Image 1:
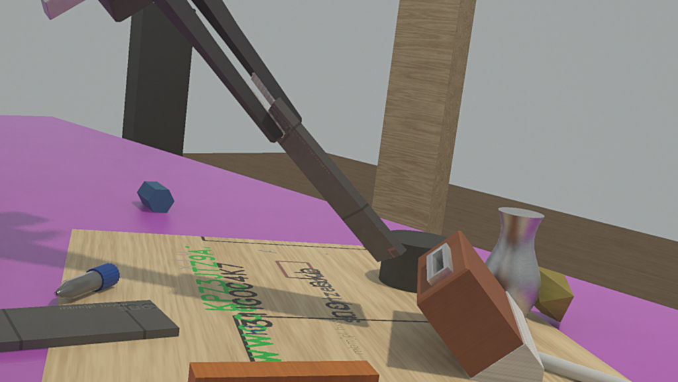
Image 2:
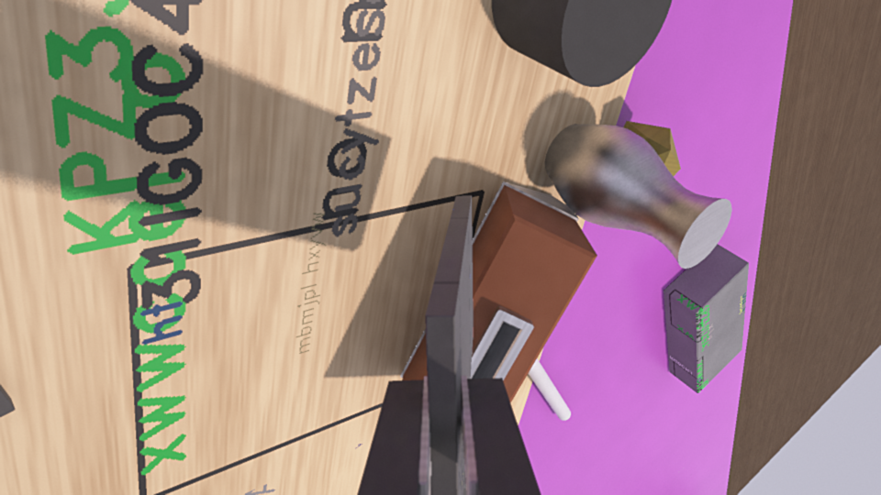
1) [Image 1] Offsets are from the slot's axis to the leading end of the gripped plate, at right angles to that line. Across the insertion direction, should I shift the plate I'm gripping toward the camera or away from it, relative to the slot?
I should shift it toward the camera.
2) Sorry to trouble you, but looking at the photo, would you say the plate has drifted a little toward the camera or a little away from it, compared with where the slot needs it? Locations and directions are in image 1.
away
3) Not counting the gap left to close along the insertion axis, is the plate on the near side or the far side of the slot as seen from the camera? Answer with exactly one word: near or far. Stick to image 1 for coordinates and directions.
far
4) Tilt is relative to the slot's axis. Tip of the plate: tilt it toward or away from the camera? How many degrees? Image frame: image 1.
Away, 2°
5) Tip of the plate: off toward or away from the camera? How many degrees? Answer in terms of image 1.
Toward, 2°
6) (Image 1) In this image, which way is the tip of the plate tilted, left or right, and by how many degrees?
Right, 3 degrees
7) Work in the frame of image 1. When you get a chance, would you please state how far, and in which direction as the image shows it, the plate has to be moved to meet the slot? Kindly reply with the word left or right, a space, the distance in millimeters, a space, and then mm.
right 17.3 mm
